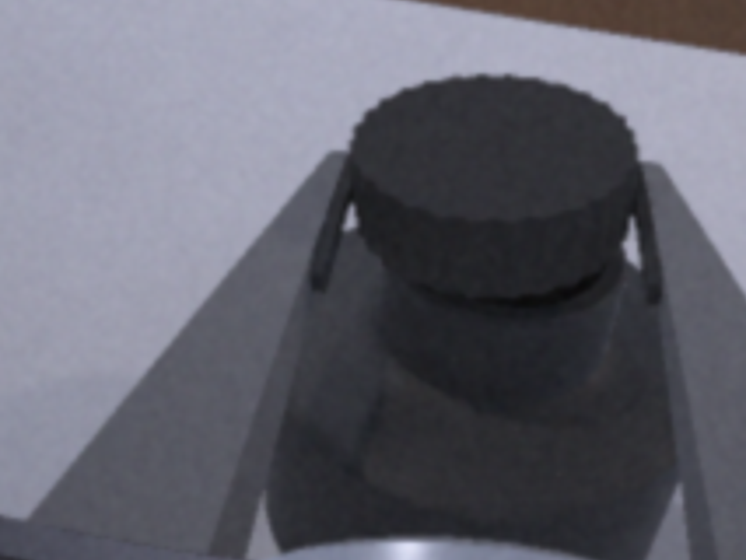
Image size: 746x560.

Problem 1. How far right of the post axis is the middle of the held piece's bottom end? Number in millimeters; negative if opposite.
-3.6

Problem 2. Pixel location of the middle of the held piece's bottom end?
[492, 209]

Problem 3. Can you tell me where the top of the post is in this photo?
[507, 241]

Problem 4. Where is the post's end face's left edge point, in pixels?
[390, 220]

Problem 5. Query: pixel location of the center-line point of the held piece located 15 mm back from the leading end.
[494, 139]

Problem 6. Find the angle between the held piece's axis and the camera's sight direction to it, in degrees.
55°

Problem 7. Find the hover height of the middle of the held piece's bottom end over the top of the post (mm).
6.6 mm

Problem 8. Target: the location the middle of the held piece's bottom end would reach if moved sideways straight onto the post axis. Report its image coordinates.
[512, 212]

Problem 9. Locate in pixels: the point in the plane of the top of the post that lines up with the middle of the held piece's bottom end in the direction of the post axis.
[488, 238]
